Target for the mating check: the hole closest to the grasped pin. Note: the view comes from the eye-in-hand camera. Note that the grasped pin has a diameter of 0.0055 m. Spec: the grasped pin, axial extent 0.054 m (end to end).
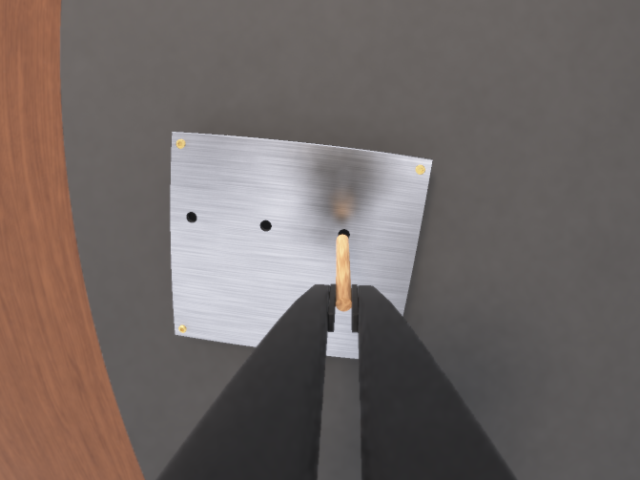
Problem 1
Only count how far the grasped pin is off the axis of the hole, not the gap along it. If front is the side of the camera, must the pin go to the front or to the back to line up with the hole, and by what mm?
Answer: To the back, 2.8 mm.
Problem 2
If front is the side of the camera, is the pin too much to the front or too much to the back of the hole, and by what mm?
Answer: Too much to the front, 2.8 mm.
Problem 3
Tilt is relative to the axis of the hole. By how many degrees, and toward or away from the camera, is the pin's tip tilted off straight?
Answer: 4 degrees, toward the camera.
